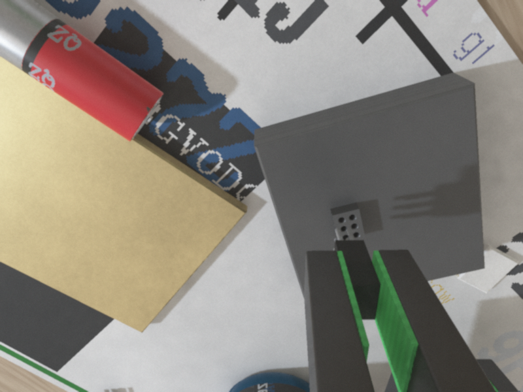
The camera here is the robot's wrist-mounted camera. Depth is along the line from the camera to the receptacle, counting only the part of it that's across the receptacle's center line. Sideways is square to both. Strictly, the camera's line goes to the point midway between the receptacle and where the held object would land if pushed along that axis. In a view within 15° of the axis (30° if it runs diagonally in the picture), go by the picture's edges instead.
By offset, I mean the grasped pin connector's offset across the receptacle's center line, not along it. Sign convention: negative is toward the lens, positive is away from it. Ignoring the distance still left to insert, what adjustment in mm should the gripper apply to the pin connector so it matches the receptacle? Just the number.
2.6
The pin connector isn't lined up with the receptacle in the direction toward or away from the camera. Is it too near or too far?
Too near
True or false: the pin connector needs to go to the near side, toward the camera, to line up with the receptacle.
False
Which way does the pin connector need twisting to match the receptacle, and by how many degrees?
Counterclockwise, 15.8°
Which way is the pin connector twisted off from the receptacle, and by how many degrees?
Clockwise, 15.8°
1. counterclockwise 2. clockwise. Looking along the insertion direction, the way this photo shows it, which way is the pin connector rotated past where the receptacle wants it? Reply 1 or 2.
2
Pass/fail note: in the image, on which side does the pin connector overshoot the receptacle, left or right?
Left
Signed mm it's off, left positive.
3.2 mm
